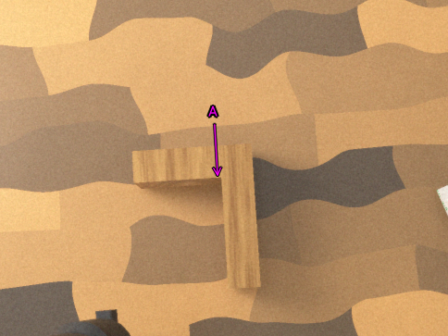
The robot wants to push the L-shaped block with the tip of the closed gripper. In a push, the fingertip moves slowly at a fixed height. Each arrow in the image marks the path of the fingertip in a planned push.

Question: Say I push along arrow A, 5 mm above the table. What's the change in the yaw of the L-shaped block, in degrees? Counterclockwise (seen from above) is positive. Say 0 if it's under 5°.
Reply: 0
